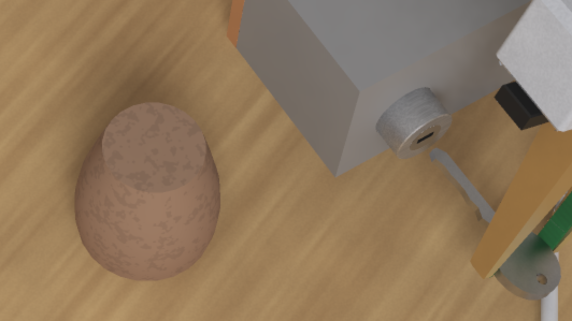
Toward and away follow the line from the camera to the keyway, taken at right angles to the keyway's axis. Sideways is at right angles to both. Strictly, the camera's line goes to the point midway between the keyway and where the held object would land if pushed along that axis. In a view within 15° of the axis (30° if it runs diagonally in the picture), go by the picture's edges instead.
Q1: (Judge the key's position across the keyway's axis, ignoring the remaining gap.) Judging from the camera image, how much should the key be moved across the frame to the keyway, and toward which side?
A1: 0.7 mm toward the right
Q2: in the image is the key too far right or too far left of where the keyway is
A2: too far left
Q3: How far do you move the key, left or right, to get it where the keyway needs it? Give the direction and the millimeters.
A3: 0.7 mm right
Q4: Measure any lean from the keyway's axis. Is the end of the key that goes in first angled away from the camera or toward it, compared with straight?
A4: toward
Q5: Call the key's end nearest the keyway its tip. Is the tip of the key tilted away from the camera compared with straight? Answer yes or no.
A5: no
